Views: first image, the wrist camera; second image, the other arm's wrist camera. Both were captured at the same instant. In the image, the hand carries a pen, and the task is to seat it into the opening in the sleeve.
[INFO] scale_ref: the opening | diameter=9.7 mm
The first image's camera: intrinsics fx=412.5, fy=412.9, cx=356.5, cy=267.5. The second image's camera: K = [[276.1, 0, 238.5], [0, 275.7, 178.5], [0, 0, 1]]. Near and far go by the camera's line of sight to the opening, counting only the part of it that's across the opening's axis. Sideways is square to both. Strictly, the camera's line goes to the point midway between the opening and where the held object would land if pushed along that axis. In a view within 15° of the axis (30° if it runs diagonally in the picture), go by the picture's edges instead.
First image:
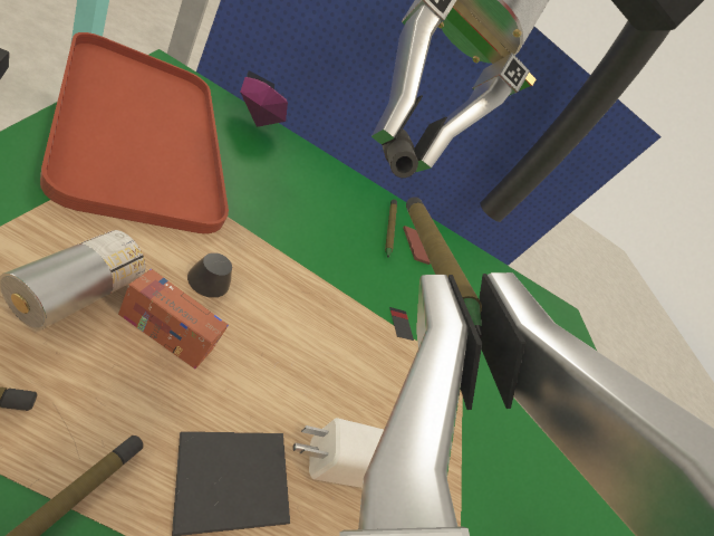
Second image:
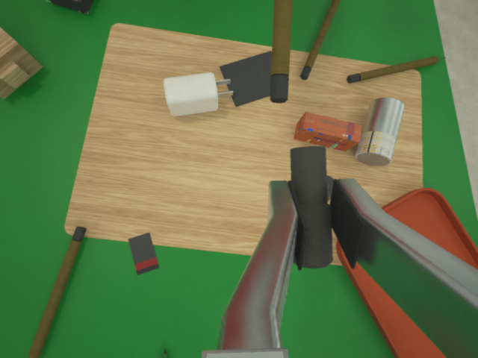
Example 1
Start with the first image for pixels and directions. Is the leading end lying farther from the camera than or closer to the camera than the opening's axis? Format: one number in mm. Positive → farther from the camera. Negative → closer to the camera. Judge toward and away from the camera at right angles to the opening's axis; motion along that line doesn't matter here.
14.2
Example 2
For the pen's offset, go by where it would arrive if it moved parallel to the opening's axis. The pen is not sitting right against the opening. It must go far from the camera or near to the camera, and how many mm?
Near to the camera, by 14.2 mm.
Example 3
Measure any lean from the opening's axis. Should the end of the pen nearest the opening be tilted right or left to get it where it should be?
right
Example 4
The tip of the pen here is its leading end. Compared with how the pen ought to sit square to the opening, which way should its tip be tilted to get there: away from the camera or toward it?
Toward it
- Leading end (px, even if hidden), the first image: [413, 204]
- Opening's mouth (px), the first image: [404, 164]
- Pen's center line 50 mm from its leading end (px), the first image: [430, 237]
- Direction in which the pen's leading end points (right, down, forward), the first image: [-0.02, -0.42, 0.91]
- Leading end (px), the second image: [278, 101]
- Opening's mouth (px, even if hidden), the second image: [307, 148]
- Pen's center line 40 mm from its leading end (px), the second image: [282, 16]
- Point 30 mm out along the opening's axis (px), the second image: [305, 82]
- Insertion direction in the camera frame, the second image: [0.03, 1.00, 0.00]
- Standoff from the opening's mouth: 24.1 mm
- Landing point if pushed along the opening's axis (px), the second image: [280, 151]
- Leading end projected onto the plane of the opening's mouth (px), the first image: [408, 188]
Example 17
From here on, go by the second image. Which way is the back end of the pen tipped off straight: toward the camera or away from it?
The back end is tipped toward the camera.
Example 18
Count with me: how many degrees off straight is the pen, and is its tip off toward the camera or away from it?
4 degrees, away from the camera.
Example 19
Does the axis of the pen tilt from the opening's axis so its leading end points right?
No
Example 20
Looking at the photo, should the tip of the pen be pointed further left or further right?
It should be pointed further right.
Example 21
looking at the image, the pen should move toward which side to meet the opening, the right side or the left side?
the right side
